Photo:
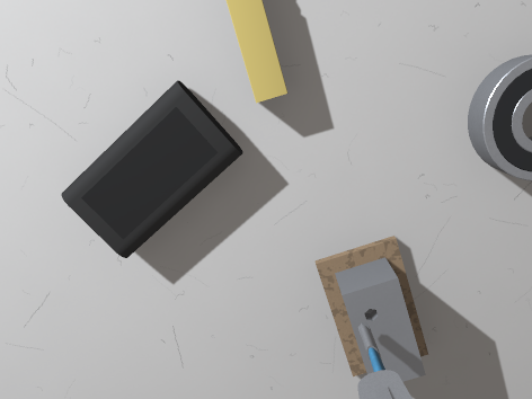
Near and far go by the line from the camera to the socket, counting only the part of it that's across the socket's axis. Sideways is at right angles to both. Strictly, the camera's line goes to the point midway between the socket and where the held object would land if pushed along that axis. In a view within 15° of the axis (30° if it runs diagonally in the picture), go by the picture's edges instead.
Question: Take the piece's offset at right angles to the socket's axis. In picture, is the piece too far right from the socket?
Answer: No

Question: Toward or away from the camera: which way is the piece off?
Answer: Away from the camera
